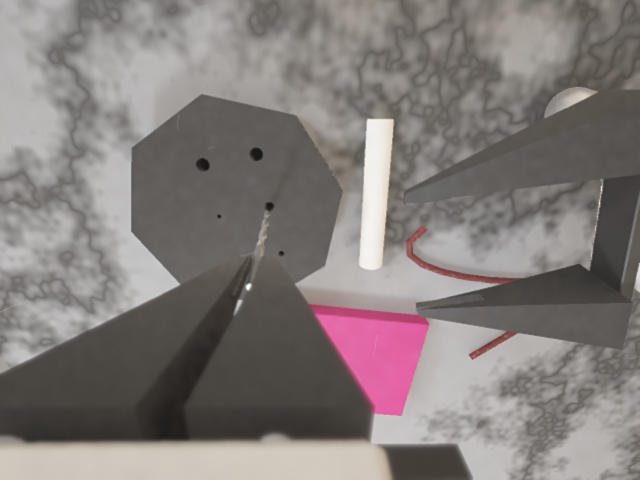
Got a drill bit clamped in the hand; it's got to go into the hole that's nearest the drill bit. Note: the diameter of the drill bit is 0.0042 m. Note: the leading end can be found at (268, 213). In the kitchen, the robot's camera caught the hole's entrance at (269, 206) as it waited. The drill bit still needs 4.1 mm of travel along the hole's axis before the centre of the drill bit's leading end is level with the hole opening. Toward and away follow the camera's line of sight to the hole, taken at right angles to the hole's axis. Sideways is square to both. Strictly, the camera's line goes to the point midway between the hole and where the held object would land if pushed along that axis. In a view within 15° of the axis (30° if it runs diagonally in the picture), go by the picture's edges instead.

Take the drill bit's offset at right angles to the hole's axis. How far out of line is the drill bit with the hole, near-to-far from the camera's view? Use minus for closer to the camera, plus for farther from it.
+2 mm
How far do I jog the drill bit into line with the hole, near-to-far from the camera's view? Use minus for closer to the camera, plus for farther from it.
-2 mm
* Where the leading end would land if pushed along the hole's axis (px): (269, 211)
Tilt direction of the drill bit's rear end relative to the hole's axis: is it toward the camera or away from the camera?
Away
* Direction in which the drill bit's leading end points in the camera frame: [-0.03, -0.53, 0.85]
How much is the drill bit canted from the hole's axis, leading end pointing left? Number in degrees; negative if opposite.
5
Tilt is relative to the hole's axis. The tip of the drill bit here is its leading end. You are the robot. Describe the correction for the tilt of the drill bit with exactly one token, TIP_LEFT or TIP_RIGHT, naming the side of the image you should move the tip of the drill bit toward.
TIP_RIGHT
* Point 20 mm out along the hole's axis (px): (265, 217)
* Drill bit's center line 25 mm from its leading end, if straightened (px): (262, 227)
